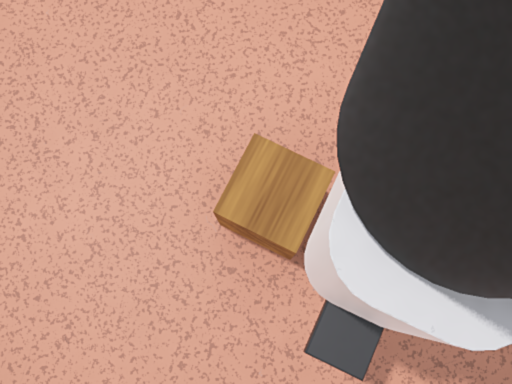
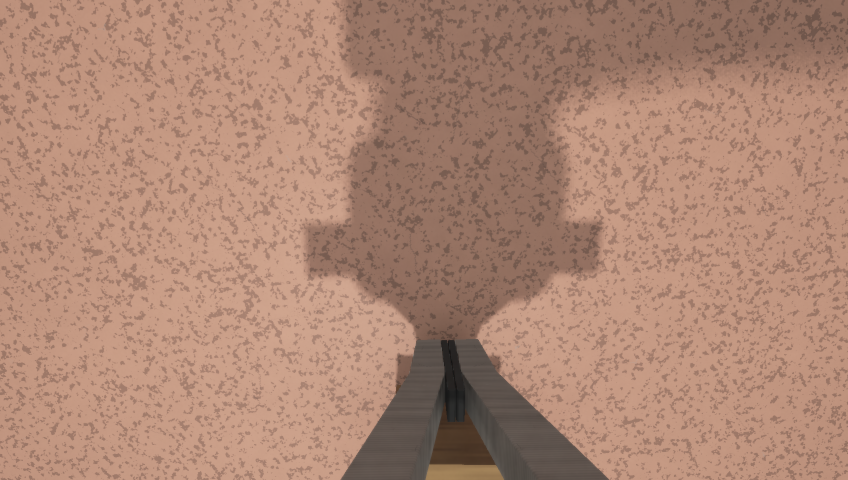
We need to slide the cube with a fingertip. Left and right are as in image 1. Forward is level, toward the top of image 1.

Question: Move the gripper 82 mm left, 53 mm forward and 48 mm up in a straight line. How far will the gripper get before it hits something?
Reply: About 16 mm
